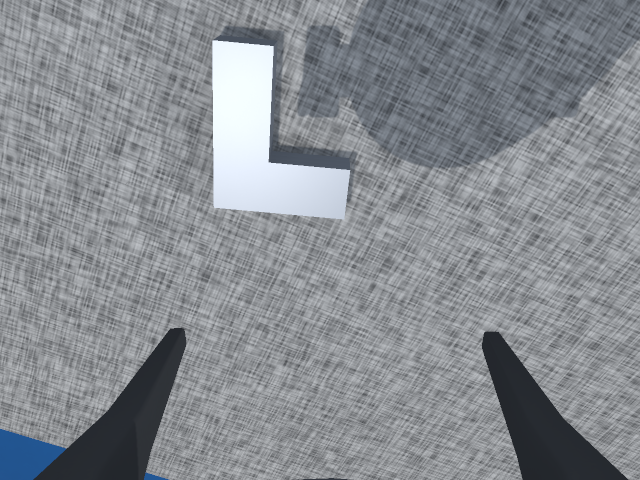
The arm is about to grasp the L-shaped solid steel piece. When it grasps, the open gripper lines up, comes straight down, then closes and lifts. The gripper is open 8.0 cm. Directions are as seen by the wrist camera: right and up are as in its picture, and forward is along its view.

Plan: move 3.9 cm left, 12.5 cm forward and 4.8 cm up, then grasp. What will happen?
A finger hits the L-shaped solid steel piece on the way in.

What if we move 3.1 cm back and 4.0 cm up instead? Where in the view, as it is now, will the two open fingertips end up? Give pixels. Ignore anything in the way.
(148, 175) and (528, 176)

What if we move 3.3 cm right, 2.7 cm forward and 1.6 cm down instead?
(309, 371) and (559, 374)
